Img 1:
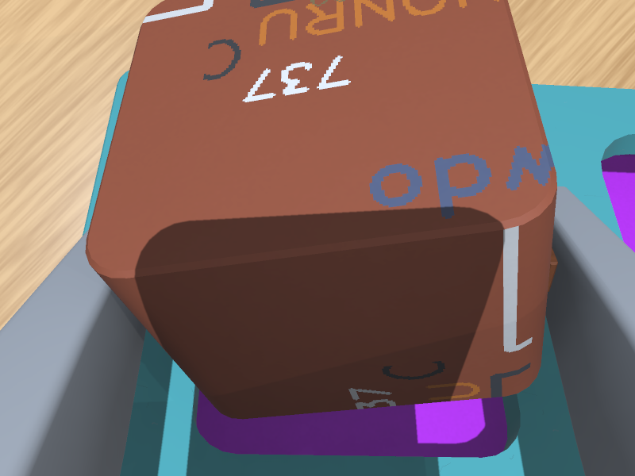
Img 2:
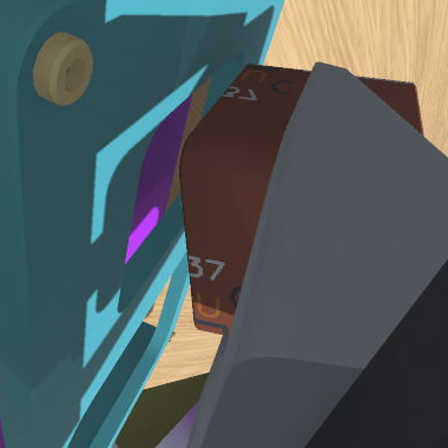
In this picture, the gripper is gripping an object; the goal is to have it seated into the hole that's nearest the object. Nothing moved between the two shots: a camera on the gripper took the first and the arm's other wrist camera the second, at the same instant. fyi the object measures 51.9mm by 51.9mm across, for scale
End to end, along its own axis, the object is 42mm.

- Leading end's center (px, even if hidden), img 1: (363, 266)
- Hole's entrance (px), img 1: (354, 304)
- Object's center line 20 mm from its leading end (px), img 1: (341, 193)
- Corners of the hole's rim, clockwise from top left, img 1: (215, 181), (480, 192), (528, 458), (188, 453)
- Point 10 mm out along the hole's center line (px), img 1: (361, 276)
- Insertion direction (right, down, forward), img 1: [-0.07, 0.56, 0.82]
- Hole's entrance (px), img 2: (184, 178)
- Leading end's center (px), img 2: (224, 192)
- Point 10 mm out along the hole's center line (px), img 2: (221, 195)
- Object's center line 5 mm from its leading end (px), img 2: (243, 195)
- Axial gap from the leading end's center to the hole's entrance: 10 mm
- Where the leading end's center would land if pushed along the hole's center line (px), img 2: (187, 176)
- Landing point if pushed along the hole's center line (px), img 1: (356, 295)
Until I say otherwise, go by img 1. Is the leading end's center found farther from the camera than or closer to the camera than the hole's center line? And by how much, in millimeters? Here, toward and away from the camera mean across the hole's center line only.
2 mm farther
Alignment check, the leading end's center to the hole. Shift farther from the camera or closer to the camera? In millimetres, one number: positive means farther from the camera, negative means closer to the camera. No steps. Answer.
-2
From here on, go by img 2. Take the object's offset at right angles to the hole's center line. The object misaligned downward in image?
No
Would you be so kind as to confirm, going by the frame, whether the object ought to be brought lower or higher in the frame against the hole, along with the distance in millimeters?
Lower, 1 mm
